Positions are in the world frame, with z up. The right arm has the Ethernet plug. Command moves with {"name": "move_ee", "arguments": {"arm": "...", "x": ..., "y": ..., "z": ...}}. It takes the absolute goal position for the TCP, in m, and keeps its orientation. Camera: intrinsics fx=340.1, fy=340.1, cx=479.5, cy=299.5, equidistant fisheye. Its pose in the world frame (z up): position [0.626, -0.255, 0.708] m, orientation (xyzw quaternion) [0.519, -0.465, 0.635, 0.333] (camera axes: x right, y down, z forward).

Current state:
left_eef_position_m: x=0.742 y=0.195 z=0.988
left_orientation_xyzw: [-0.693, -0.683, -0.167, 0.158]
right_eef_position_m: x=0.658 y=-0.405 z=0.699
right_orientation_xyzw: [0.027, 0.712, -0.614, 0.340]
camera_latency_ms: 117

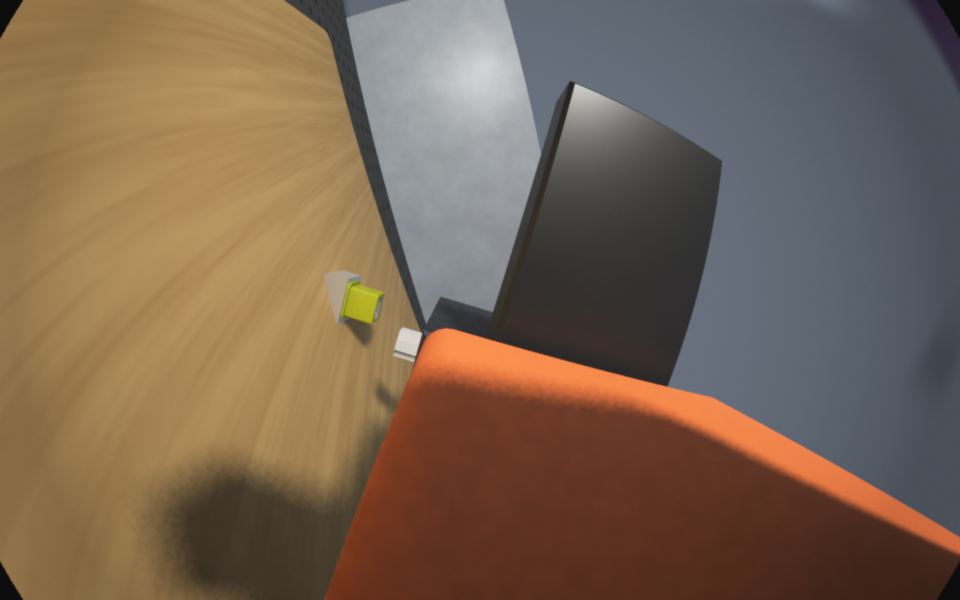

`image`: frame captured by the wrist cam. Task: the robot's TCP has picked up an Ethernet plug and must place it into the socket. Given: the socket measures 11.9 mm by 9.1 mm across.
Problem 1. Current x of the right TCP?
0.658 m
